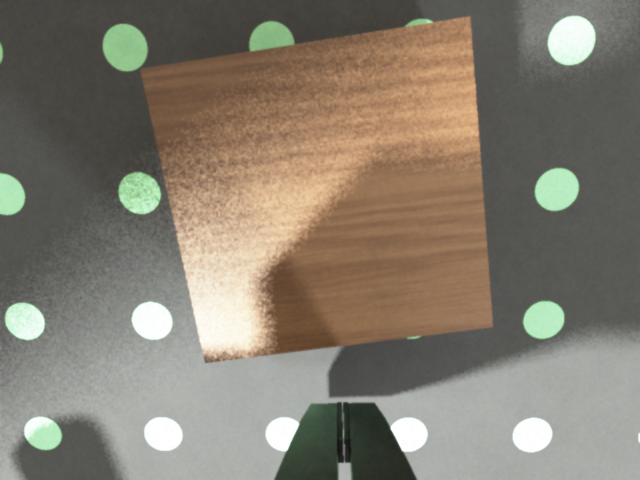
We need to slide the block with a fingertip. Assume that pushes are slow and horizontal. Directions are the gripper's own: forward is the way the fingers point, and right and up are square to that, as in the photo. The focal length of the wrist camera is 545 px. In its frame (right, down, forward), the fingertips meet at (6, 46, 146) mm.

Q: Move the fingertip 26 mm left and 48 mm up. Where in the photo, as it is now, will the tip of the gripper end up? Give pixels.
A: (231, 242)

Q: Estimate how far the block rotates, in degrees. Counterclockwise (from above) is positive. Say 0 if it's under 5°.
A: -28

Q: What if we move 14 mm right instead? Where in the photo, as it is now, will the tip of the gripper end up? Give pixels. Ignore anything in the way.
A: (395, 412)
